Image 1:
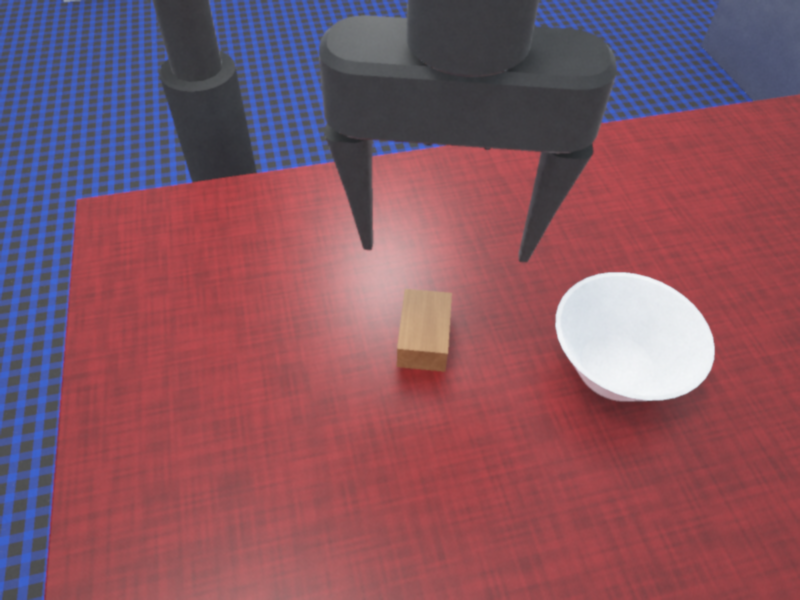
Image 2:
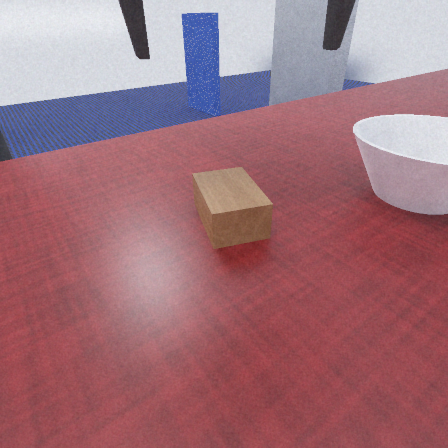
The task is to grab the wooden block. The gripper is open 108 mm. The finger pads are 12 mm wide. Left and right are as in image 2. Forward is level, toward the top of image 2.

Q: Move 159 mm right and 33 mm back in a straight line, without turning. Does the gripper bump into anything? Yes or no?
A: No
